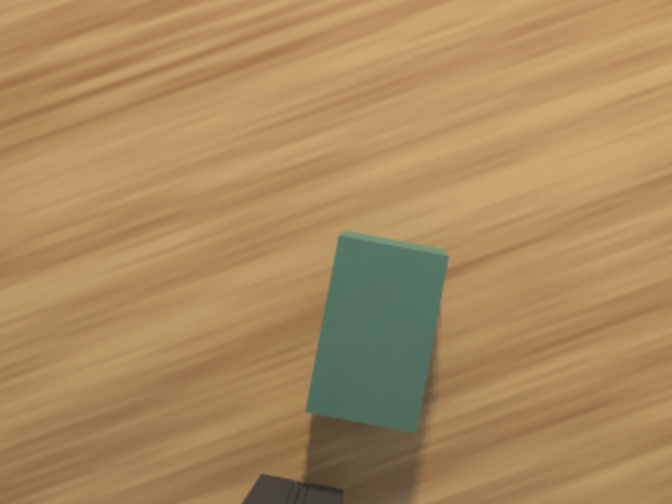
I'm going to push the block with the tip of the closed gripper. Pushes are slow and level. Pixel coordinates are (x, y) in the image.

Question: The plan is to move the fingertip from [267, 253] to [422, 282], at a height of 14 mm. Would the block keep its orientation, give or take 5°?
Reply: No
